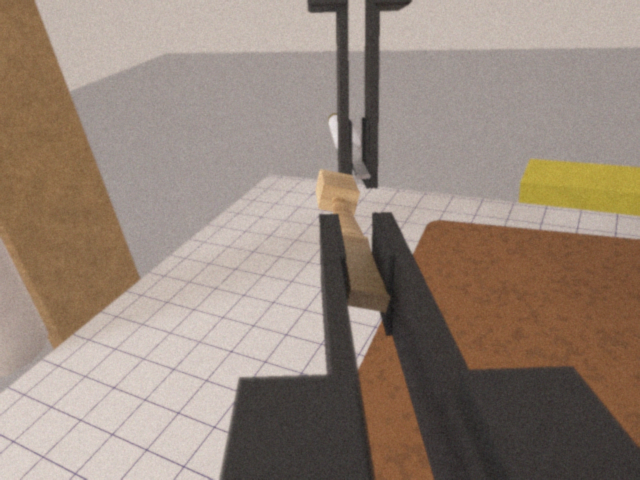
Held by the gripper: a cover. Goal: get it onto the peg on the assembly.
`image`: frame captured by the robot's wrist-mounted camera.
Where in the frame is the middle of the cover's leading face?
[334, 183]
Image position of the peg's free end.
[363, 176]
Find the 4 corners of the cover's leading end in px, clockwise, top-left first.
[320, 168], [353, 175], [347, 197], [315, 190]
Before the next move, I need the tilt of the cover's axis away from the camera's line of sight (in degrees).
15.7
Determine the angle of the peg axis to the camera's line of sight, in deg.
15.8
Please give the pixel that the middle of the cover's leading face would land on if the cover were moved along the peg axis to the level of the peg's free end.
[333, 178]
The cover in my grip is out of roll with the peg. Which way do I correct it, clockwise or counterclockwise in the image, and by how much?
Counterclockwise, by 13.6°.
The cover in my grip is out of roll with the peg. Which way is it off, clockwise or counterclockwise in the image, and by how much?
Clockwise, by 13.6°.
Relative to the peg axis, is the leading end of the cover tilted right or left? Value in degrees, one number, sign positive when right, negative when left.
-0.9
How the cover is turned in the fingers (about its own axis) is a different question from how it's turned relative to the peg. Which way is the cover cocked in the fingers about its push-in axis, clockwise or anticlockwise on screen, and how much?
clockwise, 13.6°
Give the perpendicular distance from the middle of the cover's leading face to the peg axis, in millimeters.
11.1
